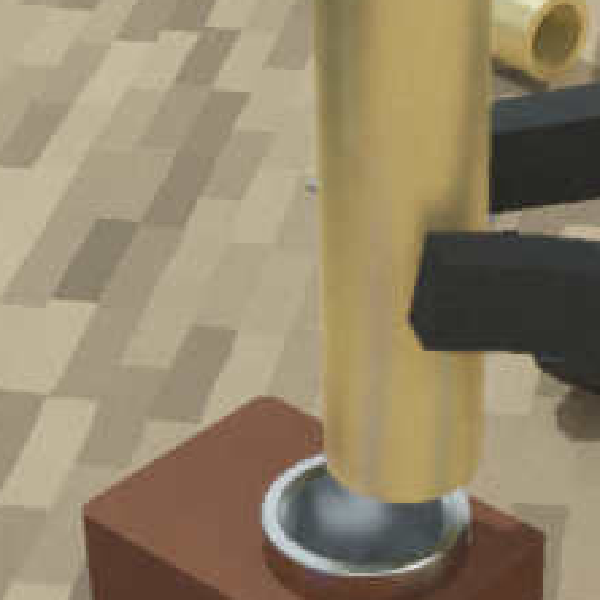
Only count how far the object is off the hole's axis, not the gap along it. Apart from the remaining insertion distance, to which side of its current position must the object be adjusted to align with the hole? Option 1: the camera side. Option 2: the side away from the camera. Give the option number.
1
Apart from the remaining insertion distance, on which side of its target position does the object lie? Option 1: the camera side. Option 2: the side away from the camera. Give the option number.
2
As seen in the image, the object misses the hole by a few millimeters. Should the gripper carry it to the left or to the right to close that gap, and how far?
To the left, 7.6 mm
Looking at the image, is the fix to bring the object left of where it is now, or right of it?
The fix is to bring it left.
